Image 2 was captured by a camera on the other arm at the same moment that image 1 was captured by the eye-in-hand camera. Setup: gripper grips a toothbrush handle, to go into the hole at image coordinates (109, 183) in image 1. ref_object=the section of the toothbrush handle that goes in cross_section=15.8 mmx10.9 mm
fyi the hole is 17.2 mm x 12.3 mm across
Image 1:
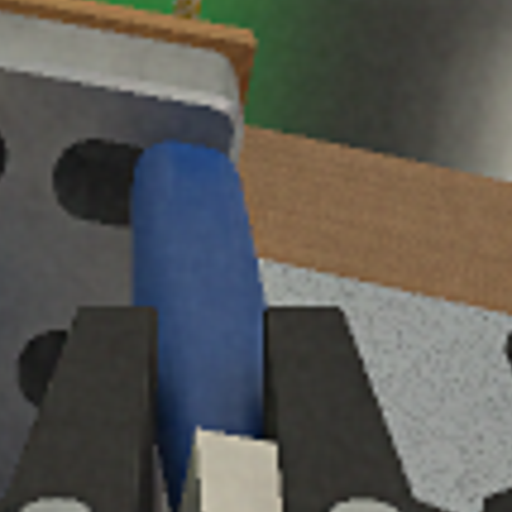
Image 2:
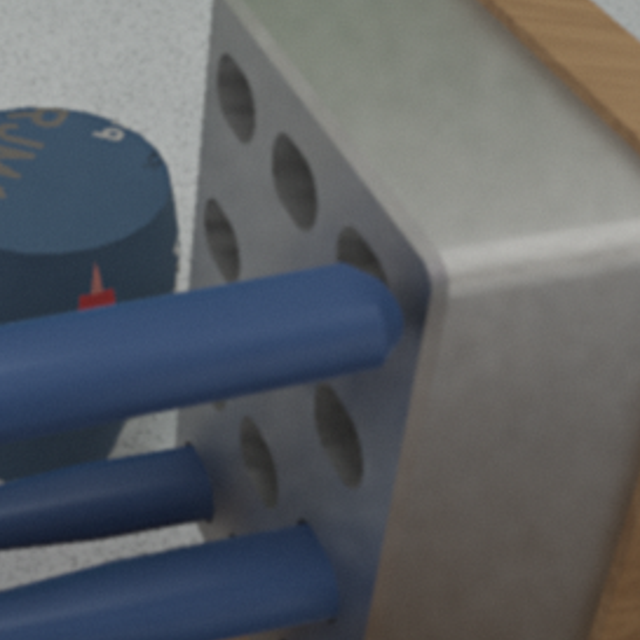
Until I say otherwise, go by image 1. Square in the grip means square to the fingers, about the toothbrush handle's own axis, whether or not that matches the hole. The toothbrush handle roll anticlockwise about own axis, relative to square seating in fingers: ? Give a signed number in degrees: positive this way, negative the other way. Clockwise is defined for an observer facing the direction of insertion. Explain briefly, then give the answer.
Across its leading end, its midline runs from x=154, y=168 to x=217, y=180
Square in the fingers, that would run from x=153, y=174 to x=217, y=173
So it's rolled about 11° clockwise
Final answer: -11

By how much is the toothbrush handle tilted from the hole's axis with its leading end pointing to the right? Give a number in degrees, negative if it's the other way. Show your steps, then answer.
Leading end at x=185, y=174
50 mm back along its center line: x=196, y=288
If it were straight, that would be at x=187, y=282
The difference has a component of 9.6 px to the right
At about 8.47 px/mm, that's 9.6 / 8.47 = 1.1 mm
Its rear end leans asin(1.1 / 50) = 1° that way, so its leading end points to the left
Final answer: -1

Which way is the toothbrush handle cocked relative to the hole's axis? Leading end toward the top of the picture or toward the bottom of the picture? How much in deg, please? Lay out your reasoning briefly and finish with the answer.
Leading end at x=185, y=174
50 mm back along its center line: x=196, y=288
If it were straight, that would be at x=187, y=282
The difference has a component of 6.1 px toward the bottom of the picture
At about 8.45 px/mm, that's 6.1 / 8.45 = 0.7 mm
Its rear end leans asin(0.7 / 50) = 1° that way, so its leading end points toward the top of the picture
Final answer: up, 1°

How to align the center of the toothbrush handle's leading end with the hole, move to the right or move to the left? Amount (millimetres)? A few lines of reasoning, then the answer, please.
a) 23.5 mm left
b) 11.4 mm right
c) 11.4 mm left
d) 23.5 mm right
Leading end at x=185, y=174, hole at x=109, y=183
Gap along the axis ≈ 2.2 mm
Pushed straight in, it lands at x=185, y=170
Its miss has a component of 76.4 px to the right
Scale that way ≈ 6.73 px/mm
Offset = 76.4 / 6.73 = 11.4 mm
Final answer: c

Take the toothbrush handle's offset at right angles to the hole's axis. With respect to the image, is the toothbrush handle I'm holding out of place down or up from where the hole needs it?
up

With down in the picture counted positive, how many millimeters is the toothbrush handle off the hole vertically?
-1.9 mm
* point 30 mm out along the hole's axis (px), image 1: x=100, y=243
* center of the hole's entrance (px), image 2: x=362, y=280
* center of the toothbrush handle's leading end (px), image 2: x=386, y=310
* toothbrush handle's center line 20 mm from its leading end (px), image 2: x=241, y=337
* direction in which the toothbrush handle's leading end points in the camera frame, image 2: [0.97, -0.15, 0.20]
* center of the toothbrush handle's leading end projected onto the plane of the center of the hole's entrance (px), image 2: x=401, y=307
